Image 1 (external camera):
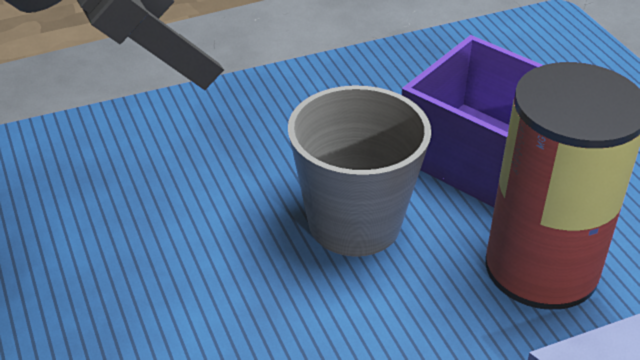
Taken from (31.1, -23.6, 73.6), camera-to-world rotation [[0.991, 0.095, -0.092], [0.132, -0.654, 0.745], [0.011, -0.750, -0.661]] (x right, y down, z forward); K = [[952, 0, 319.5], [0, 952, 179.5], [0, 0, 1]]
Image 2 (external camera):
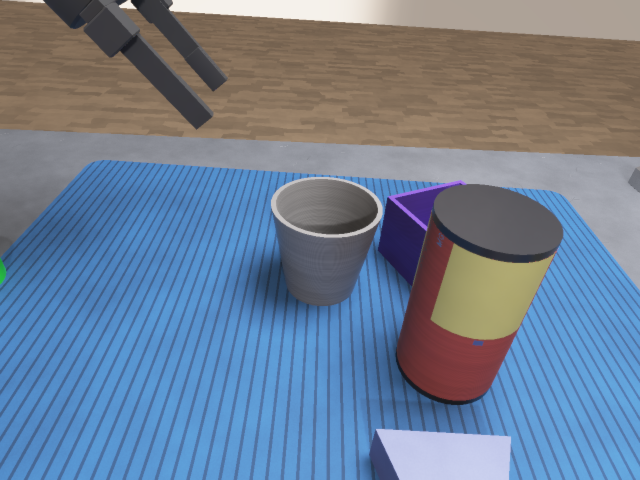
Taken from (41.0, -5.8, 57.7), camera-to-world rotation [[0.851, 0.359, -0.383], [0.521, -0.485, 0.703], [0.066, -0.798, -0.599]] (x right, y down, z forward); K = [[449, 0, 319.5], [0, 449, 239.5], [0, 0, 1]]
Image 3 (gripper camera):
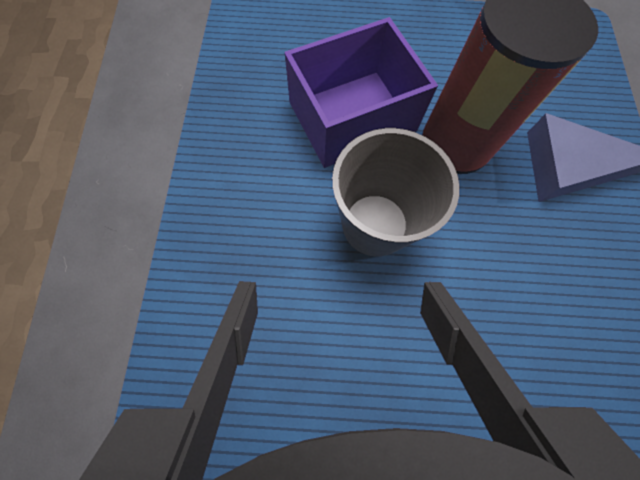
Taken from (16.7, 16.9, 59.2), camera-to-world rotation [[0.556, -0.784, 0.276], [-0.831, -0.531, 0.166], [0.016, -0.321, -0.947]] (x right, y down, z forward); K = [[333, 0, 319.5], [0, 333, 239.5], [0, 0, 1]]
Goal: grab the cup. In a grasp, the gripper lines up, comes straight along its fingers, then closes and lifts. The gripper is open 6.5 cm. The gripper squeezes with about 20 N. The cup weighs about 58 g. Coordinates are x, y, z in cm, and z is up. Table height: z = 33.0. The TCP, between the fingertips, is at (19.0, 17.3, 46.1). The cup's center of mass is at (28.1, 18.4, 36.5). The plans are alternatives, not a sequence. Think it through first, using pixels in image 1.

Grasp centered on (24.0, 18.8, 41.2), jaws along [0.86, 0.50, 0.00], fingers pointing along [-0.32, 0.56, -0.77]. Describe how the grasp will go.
Open fingertips: (233, 119) and (340, 93)
Their height above the table: 8.2 cm
Way in: clear.
Between the pads: nothing. They close 0.4 cm short of it.
Answer: The fingers miss it, and close on air.

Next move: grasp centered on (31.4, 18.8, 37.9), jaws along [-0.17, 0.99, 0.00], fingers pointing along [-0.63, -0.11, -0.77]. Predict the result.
Open fingertips: (408, 128) and (420, 200)
Their height above the table: 4.9 cm
Way in: a finger hits the can at (571, 101).
Answer: A finger hits the can on the way in.
